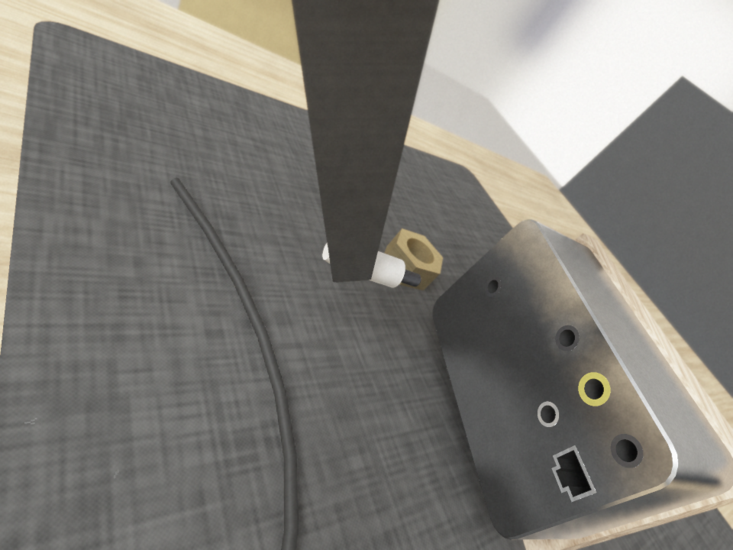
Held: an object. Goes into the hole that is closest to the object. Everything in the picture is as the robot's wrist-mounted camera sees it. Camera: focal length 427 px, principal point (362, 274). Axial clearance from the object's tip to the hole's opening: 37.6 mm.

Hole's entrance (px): (492, 286)
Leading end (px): (418, 280)
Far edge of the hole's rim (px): (488, 285)
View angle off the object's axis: 55 degrees
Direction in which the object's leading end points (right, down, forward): [0.84, 0.28, 0.46]
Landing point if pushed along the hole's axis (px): (484, 303)
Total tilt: 0 degrees
